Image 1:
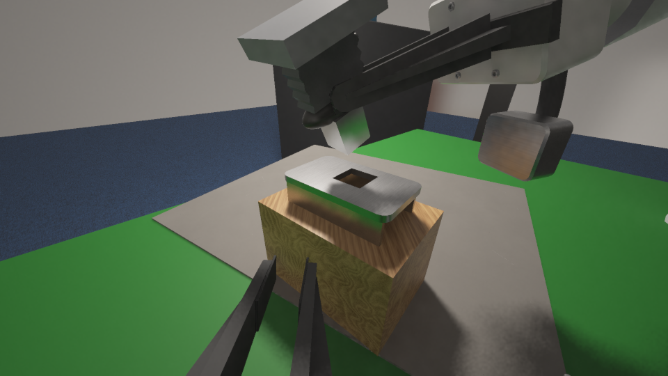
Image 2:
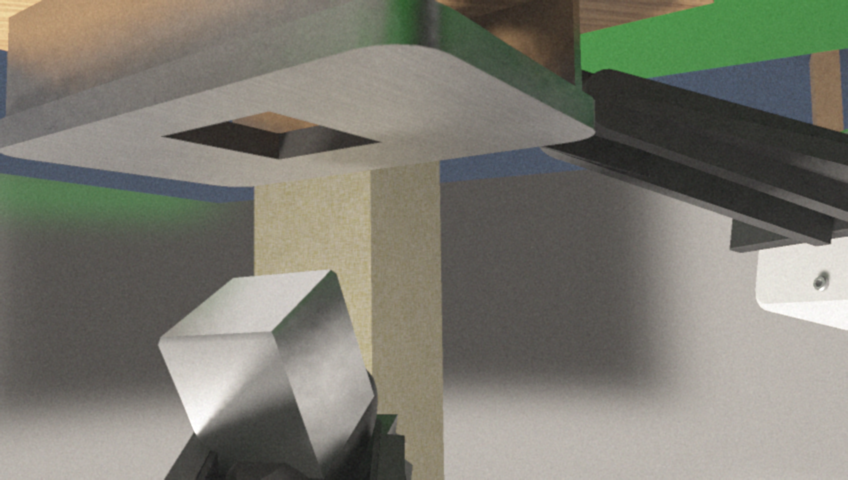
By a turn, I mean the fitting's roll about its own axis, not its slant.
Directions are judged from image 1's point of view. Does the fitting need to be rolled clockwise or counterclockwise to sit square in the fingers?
clockwise

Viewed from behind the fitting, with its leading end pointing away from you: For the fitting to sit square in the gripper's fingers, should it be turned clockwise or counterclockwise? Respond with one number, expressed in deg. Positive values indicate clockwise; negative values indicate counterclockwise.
+19

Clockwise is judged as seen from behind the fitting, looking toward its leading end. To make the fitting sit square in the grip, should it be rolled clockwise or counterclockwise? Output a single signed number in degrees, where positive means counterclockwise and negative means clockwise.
-19

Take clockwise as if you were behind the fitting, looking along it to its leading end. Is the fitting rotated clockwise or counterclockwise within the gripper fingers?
counterclockwise
